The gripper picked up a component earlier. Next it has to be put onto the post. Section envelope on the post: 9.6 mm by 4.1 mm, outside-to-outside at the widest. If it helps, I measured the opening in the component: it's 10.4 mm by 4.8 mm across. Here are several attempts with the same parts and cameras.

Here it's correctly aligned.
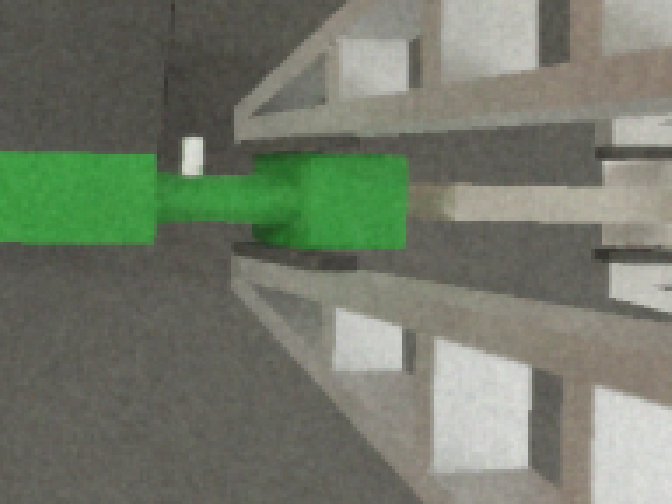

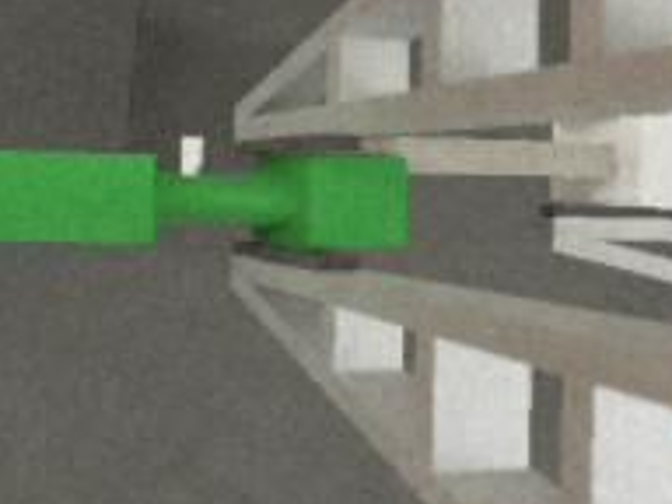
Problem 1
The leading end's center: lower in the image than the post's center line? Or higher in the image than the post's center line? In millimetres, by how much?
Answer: 5.3 mm lower
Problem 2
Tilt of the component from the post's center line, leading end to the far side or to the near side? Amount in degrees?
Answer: 0.0°
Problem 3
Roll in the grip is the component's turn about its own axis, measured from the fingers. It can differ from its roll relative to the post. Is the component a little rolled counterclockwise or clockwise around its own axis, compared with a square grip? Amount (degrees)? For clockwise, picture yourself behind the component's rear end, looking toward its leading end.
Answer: 0.0°

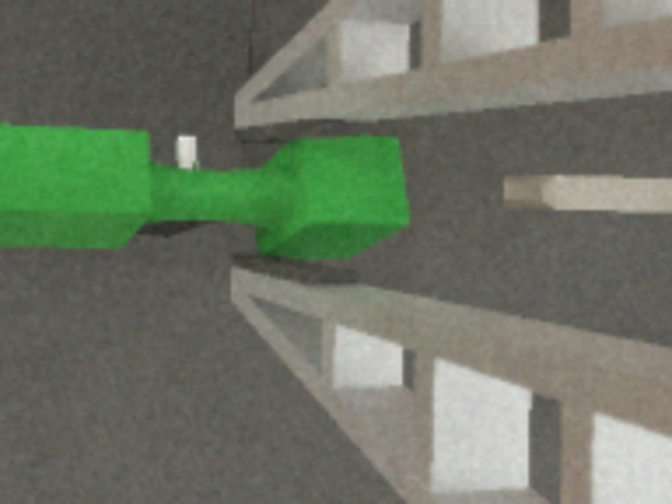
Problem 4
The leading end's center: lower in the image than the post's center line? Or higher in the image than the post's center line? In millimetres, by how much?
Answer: 1.5 mm lower
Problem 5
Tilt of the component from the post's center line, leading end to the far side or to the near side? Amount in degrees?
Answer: 1.3° to the near side
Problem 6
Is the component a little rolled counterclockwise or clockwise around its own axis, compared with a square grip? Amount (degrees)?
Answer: 19.0° counterclockwise

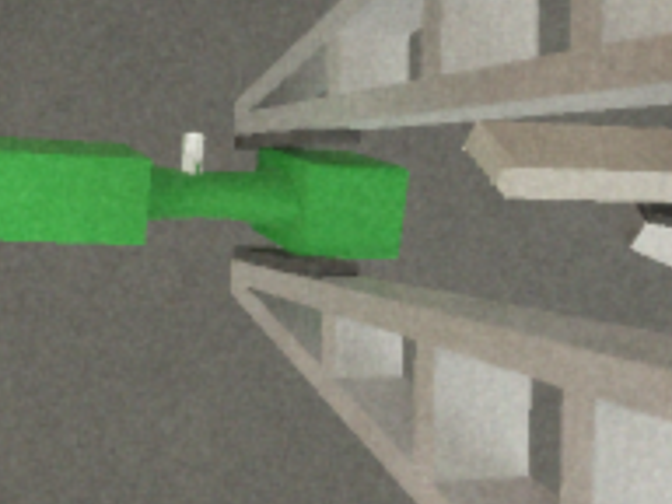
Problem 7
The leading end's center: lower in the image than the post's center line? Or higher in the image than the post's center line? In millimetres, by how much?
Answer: 5.4 mm lower
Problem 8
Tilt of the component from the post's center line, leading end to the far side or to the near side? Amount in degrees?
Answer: 1.7° to the near side
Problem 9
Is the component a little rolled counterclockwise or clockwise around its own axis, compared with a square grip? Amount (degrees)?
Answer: 8.8° clockwise

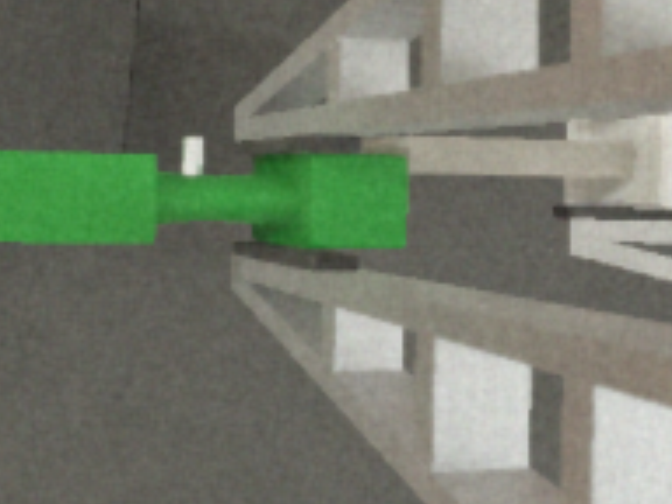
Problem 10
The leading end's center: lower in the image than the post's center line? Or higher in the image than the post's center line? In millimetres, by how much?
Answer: 5.3 mm lower
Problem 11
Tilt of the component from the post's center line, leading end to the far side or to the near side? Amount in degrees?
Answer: 0.0°
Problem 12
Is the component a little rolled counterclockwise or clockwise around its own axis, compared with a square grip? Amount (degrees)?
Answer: 0.0°

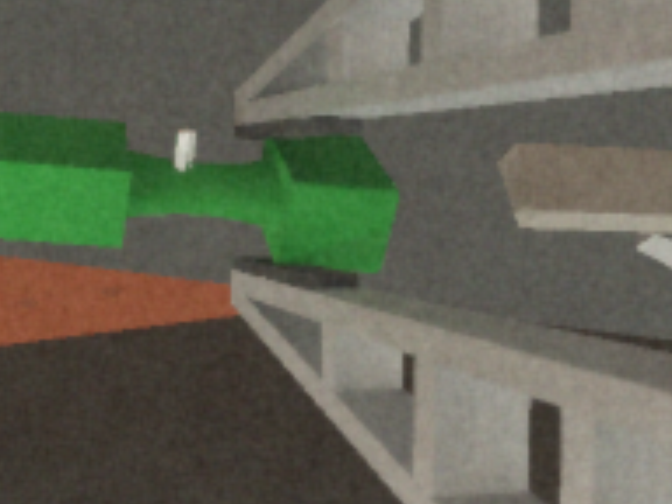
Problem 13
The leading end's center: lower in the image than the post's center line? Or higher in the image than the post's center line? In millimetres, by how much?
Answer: 2.7 mm lower
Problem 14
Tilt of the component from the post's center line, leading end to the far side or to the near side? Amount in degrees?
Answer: 6.6° to the near side
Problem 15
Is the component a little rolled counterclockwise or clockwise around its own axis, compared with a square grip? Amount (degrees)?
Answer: 25.0° clockwise
